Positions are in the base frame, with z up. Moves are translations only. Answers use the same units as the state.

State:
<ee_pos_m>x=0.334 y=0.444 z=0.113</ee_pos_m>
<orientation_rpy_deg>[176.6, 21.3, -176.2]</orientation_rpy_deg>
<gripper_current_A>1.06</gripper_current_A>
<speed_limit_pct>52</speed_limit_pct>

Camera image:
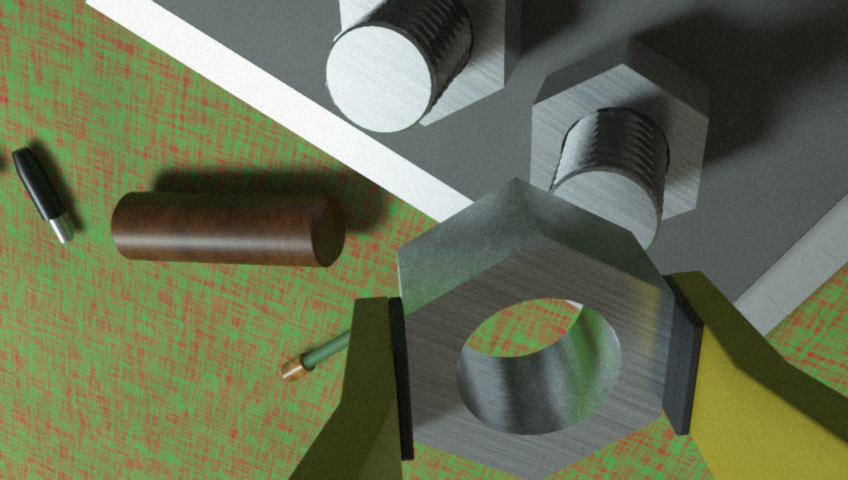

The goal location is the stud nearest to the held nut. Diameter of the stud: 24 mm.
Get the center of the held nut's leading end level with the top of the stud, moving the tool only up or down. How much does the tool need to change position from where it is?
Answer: x=0.000 y=0.000 z=-0.033
